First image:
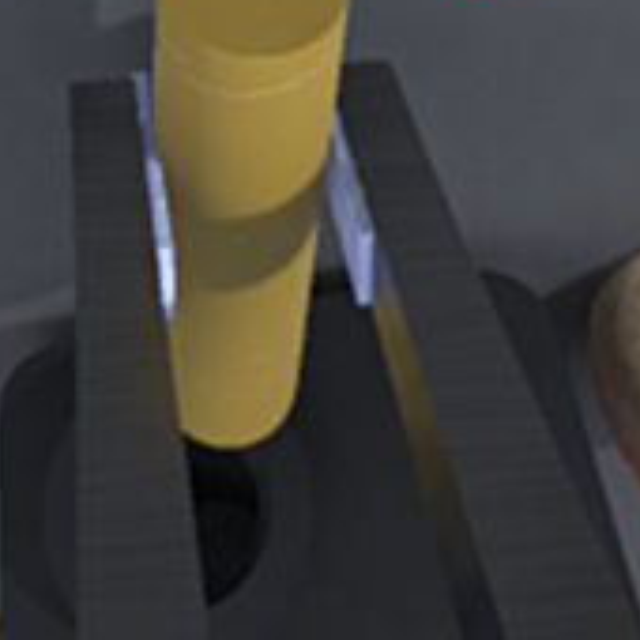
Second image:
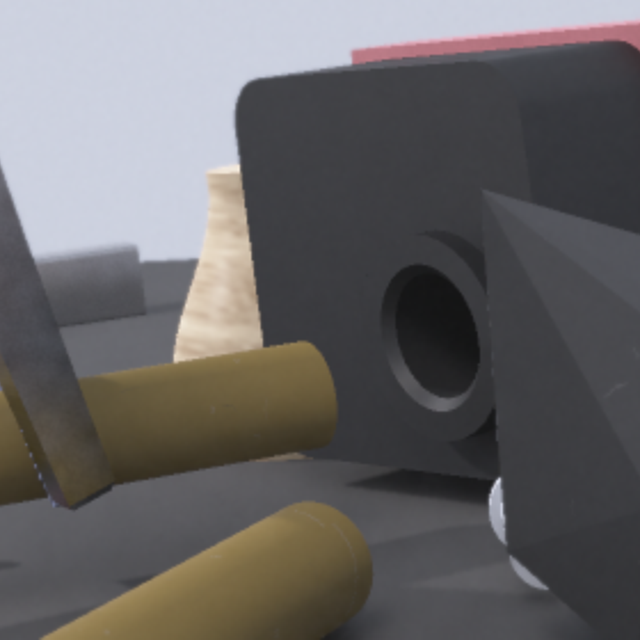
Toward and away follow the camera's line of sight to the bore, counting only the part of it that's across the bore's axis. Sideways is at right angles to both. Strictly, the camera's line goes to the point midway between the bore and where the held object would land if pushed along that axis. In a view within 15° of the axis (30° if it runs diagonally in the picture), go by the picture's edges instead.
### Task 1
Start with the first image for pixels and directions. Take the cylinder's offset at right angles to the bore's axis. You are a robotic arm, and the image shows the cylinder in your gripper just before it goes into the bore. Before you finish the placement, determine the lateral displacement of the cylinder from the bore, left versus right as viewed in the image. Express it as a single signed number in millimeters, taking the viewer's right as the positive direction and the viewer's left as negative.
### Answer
+11.3 mm
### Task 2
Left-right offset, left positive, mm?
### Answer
-11.3 mm
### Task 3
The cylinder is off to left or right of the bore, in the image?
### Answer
Right
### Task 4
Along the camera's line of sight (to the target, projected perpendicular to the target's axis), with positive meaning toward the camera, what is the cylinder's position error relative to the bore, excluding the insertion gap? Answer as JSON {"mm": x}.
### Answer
{"mm": -3.3}
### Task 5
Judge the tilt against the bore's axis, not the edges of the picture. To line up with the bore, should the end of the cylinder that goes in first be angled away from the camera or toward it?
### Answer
toward
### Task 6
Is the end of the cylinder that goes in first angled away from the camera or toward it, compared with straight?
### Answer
away
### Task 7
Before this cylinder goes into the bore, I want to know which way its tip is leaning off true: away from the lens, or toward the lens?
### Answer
Away from the lens
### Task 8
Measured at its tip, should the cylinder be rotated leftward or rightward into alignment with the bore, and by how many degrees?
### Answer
Rightward, 10°
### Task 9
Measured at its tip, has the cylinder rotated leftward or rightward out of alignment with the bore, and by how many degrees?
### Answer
Leftward, 10°
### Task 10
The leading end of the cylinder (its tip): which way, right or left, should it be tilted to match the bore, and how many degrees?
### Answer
Right, 10°
